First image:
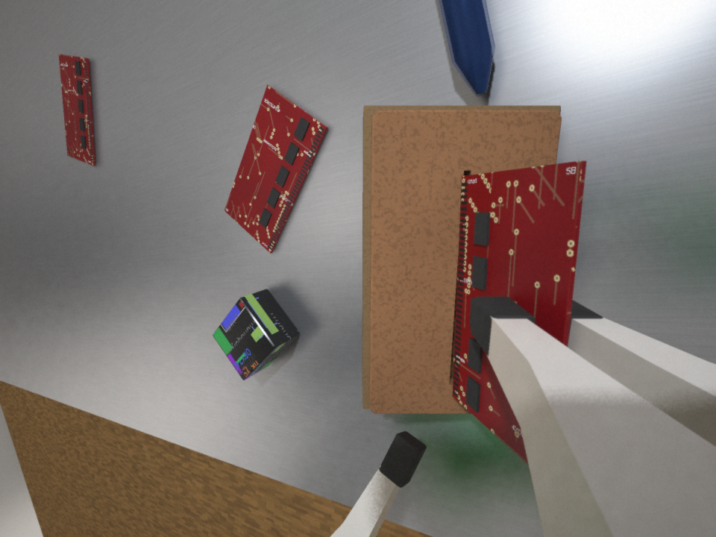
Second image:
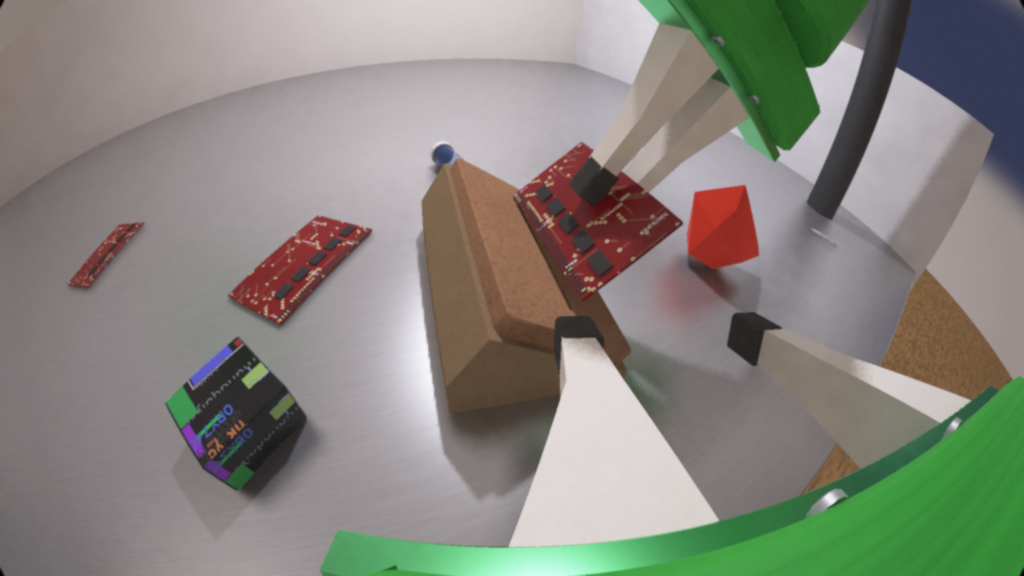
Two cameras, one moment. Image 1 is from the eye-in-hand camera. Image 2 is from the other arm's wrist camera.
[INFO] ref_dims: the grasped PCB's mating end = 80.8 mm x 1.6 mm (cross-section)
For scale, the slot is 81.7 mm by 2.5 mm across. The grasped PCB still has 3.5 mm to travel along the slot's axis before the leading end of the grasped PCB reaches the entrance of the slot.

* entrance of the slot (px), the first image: (459, 285)
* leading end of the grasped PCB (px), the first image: (458, 292)
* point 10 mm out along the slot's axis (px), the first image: (467, 293)
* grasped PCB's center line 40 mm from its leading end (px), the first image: (548, 328)
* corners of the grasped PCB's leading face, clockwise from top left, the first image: (461, 181), (465, 181), (455, 390), (452, 391)
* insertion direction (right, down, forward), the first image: [0.00, -0.24, 0.97]
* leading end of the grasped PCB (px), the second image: (541, 238)
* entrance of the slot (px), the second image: (537, 243)
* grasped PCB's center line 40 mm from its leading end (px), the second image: (614, 181)
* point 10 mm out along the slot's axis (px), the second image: (551, 226)
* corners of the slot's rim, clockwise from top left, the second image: (512, 197), (516, 199), (573, 309), (568, 307)
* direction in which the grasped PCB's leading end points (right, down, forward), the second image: [-0.77, 0.60, 0.22]
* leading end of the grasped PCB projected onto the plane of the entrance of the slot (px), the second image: (536, 244)
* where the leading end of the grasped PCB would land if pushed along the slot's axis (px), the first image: (455, 289)
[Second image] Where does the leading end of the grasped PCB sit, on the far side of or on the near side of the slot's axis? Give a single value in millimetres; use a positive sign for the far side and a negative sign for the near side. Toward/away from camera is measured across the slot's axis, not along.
-2
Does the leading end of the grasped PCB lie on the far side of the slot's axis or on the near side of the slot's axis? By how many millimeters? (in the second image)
near side, 2 mm
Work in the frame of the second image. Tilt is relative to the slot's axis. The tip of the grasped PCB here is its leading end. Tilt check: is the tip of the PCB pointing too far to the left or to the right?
left
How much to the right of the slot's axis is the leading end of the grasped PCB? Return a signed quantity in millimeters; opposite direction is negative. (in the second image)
0
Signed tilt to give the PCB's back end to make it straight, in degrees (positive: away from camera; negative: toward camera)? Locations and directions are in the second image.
-13.8°
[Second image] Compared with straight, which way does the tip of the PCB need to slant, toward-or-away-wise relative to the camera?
Away from the camera
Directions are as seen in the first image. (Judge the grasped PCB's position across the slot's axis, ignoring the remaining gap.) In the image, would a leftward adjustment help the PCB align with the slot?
No
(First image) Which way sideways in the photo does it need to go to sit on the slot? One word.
right
